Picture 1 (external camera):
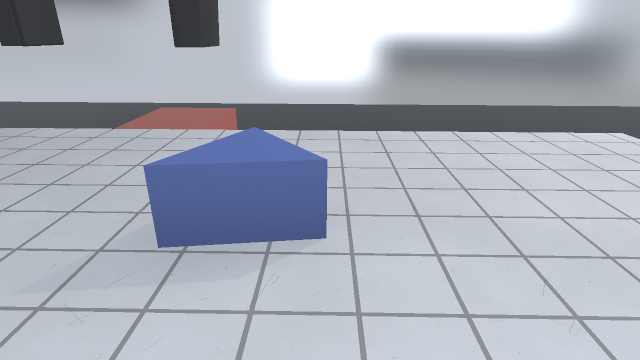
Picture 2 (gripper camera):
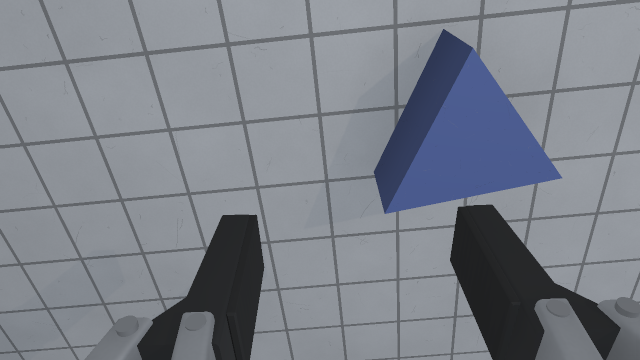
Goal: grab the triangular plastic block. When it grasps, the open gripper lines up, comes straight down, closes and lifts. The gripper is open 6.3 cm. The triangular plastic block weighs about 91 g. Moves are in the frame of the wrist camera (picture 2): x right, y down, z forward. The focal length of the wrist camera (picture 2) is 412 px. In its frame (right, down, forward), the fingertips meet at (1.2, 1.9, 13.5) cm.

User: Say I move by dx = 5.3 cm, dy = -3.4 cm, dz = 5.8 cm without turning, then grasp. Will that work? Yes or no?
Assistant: No

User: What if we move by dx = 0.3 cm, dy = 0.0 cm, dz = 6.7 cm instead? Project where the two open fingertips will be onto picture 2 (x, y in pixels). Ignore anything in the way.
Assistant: (287, 221) and (415, 216)

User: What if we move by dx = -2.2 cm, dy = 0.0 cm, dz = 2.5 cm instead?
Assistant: (213, 231) and (375, 225)

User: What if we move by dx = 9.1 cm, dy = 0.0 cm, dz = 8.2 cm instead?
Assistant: (455, 218) and (575, 213)

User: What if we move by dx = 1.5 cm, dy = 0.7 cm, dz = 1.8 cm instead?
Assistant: (307, 253) and (477, 246)

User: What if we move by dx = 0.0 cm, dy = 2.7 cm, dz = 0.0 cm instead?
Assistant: (261, 323) and (453, 316)

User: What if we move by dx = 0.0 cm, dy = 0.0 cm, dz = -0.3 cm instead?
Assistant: (259, 242) and (455, 235)

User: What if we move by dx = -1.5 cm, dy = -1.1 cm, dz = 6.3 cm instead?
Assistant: (248, 198) and (379, 193)
